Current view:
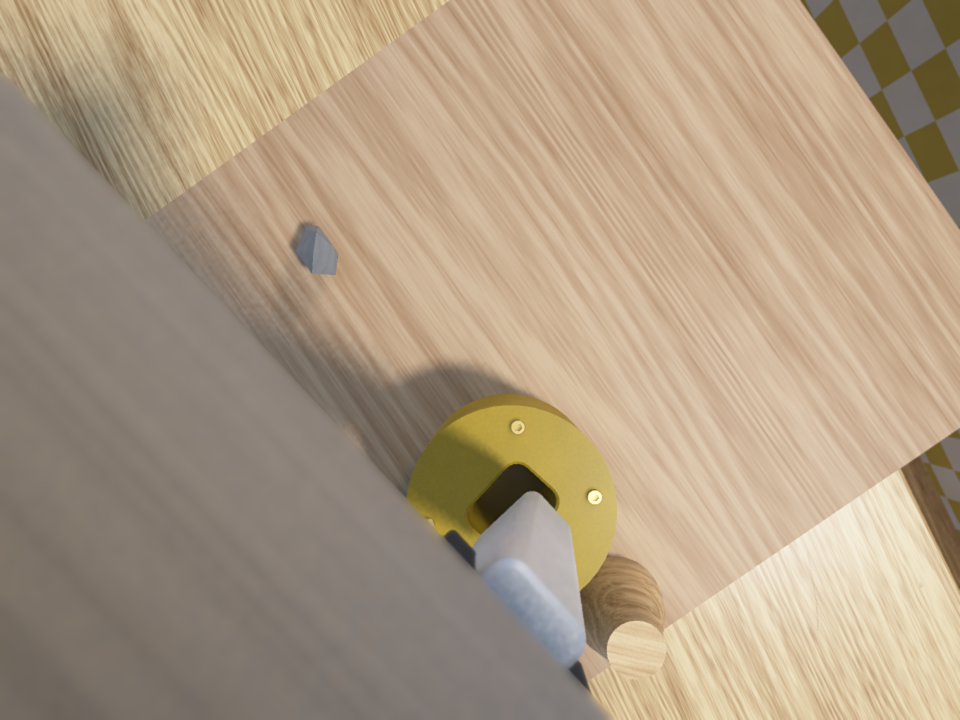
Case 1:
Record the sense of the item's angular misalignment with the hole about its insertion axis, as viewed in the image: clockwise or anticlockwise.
clockwise
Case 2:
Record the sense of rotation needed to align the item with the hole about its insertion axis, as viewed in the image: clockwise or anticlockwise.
anticlockwise
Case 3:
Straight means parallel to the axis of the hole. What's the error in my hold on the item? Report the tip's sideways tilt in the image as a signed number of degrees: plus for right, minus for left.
5°
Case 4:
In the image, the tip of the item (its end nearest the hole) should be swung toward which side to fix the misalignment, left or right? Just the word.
left
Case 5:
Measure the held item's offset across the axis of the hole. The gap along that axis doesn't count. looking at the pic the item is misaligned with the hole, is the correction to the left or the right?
to the left
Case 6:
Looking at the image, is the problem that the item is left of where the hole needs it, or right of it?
It's right of it.
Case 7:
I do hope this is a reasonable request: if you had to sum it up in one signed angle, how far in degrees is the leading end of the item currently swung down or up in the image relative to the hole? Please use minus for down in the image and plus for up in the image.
-6°
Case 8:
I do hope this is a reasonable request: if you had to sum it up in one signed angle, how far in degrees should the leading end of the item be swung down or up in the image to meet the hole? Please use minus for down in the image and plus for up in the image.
+6°
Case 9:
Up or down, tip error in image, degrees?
Down 6°
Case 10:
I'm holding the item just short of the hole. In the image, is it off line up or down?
down
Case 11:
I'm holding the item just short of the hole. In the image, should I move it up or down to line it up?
up
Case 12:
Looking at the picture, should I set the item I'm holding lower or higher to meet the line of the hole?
higher
